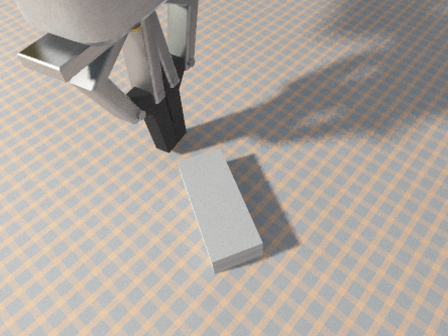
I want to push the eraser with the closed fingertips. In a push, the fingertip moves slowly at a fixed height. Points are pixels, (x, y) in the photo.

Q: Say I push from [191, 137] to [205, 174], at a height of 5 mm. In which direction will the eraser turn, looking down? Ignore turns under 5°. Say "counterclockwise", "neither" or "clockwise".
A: neither

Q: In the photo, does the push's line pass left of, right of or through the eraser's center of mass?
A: Through it

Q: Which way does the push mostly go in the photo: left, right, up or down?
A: down
